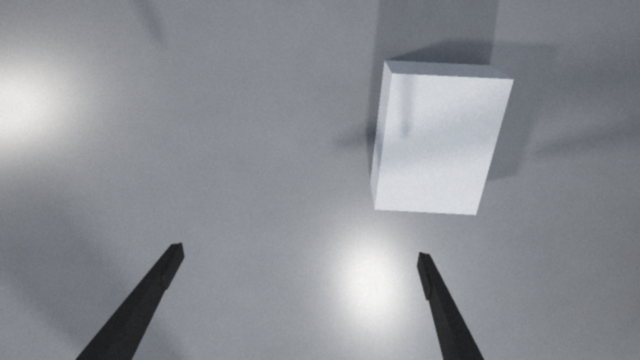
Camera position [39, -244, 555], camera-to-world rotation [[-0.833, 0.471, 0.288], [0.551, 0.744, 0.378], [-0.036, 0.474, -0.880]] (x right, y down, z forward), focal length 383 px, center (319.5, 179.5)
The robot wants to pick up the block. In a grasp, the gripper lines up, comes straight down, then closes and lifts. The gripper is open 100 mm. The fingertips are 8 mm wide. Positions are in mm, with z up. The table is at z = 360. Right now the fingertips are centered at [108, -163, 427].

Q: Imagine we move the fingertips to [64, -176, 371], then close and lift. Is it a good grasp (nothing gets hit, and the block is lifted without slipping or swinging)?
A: No.

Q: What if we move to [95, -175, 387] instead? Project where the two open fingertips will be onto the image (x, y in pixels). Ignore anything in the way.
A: [213, 173] and [414, 180]

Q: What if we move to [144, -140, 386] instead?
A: [189, 258] and [364, 265]
